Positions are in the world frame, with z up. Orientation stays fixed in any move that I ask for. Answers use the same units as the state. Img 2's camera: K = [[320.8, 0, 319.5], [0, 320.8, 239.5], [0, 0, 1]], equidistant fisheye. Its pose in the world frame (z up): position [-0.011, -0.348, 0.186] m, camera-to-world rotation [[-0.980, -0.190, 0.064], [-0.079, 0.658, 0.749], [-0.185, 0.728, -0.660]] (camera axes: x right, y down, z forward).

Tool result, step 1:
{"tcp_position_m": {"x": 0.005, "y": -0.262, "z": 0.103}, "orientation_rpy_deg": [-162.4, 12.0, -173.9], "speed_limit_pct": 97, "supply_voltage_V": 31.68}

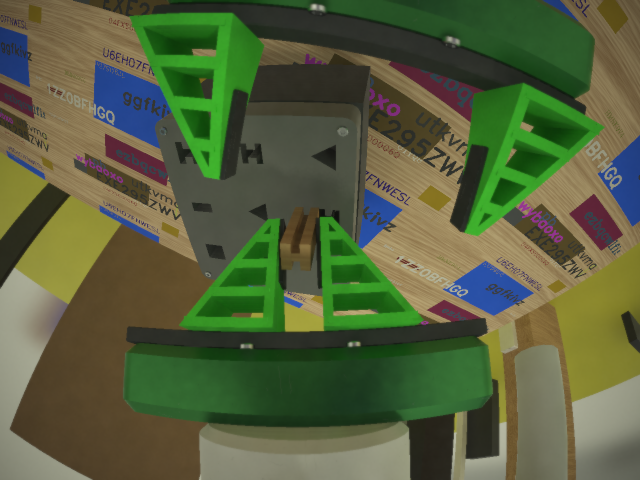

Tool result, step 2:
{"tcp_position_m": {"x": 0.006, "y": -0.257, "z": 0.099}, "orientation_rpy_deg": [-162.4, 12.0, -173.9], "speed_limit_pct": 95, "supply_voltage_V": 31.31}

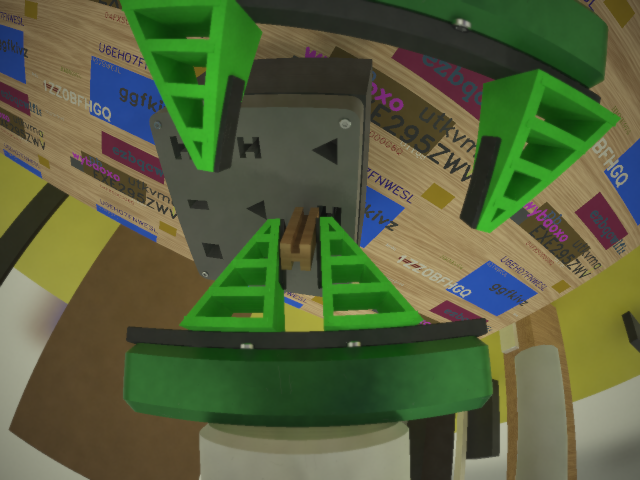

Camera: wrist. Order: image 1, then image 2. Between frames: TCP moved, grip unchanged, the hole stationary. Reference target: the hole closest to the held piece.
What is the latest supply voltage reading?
31.31 V
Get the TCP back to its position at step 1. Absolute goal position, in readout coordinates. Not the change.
{"x": 0.005, "y": -0.262, "z": 0.103}
